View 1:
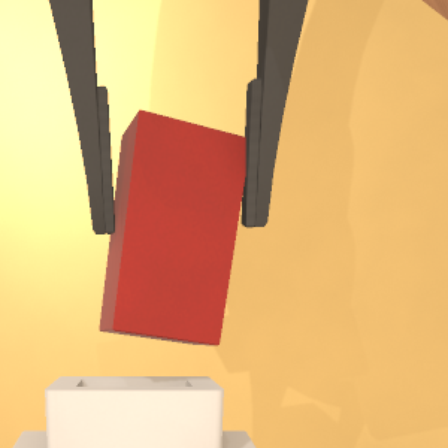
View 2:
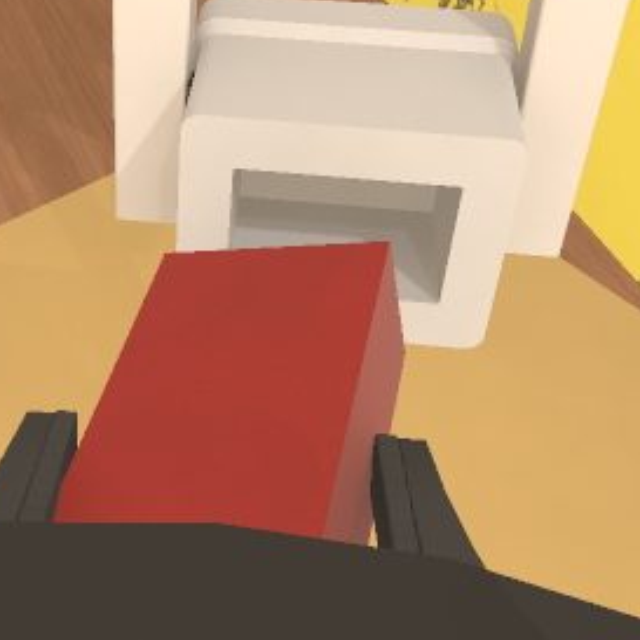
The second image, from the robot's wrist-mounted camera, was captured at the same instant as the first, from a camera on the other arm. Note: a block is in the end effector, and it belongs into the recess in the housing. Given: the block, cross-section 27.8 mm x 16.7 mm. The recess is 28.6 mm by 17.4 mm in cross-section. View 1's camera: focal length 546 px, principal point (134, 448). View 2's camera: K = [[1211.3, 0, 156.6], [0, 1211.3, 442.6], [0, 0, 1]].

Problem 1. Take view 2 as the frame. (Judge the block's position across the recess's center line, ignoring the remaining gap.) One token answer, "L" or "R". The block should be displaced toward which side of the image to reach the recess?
R
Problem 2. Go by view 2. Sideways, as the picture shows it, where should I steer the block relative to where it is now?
Further right
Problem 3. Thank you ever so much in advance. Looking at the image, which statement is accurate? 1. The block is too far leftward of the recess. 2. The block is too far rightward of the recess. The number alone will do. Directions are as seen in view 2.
1
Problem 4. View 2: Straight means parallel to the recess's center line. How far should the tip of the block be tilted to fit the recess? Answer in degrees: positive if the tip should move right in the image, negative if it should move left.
-8°
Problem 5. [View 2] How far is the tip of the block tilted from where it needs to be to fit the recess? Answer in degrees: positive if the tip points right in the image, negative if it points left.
+8°
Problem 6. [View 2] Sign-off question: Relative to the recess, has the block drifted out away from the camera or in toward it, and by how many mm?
Out away from the camera, 3 mm
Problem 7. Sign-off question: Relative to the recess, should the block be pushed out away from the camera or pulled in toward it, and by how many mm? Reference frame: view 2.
In toward the camera, 3 mm
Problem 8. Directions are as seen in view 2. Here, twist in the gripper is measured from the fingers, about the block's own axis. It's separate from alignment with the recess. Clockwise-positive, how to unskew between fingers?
+15°
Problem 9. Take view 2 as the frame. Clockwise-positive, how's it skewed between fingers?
-15°
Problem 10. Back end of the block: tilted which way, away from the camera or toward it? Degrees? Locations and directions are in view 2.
Away from the camera, 4°
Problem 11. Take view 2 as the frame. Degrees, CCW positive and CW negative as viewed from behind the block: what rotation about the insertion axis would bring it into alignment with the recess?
-15°
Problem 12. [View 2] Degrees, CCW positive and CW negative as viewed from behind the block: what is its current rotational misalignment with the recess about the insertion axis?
15°
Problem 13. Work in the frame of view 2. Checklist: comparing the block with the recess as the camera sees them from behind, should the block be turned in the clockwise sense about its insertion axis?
Yes
